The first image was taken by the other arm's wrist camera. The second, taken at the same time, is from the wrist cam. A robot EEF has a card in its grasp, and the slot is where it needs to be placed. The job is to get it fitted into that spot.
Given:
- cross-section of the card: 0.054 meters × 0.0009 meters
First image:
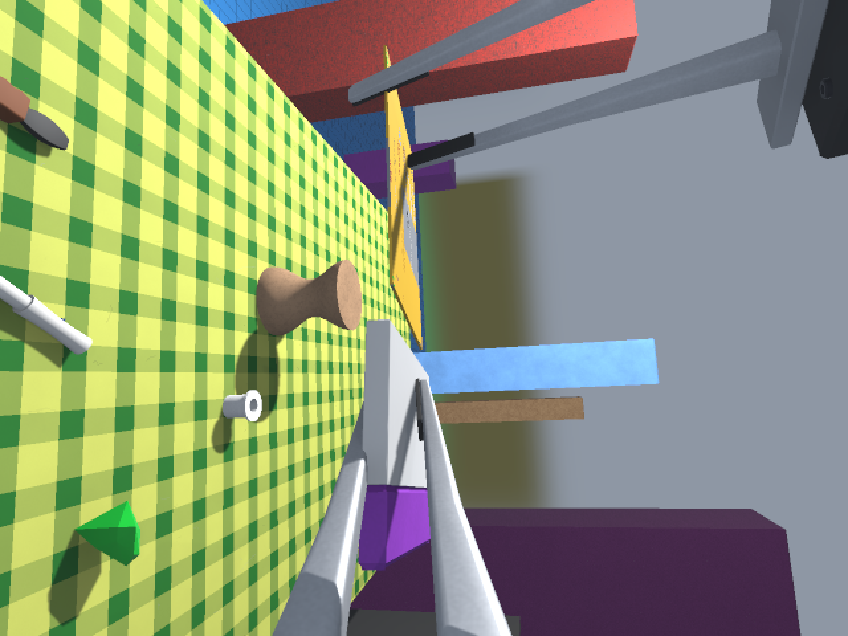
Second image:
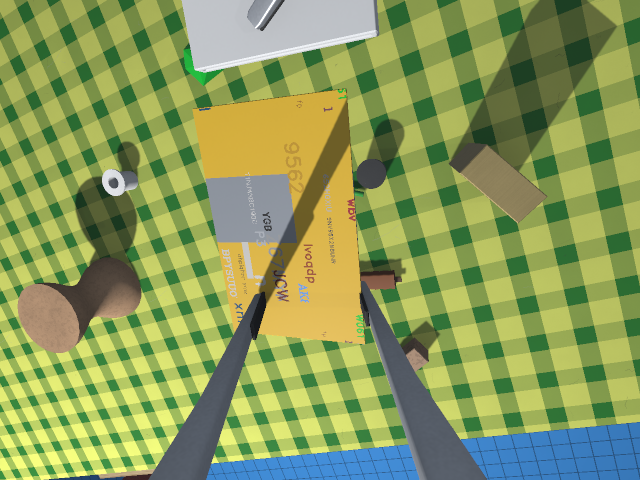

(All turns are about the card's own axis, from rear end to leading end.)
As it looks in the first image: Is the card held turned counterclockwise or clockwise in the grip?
clockwise
